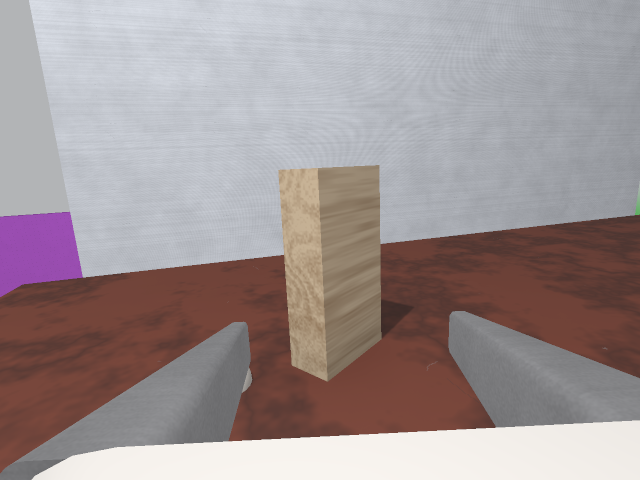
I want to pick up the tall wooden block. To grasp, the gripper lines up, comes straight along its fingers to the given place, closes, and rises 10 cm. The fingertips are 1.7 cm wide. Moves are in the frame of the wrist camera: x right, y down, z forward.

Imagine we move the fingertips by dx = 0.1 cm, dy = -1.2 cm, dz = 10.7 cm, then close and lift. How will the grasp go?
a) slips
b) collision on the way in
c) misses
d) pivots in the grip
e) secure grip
e

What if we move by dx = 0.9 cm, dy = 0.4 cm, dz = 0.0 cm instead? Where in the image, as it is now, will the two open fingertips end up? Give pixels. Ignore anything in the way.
(273, 352) and (473, 342)

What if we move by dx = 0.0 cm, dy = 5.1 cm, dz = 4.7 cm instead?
(267, 413) and (414, 405)

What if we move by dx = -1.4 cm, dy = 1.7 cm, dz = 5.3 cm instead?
(244, 344) and (386, 337)

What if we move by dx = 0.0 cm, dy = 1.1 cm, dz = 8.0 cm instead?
(276, 321) and (400, 315)

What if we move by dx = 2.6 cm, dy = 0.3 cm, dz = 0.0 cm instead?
(317, 350) and (516, 340)

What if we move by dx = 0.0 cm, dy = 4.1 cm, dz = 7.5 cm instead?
(274, 373) and (401, 367)

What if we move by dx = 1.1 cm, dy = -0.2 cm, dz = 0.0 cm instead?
(277, 336) and (477, 326)

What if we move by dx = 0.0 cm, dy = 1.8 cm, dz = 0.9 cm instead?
(253, 379) and (441, 370)
